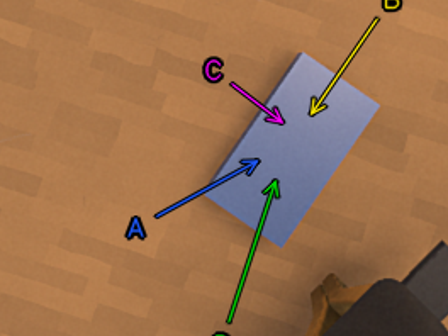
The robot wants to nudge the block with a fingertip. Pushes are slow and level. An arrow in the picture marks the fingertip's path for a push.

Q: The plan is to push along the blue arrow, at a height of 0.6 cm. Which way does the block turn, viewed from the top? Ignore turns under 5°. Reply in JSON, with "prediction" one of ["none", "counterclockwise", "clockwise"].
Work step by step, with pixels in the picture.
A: The push goes from [156, 216] to [257, 161].
In the picture, it goes mostly right.
The center of mass is at [290, 145].
The push's line passes through the center of mass.
Pushing right, through the center of mass, slides it with almost no turn.
Answer: {"prediction": "none"}
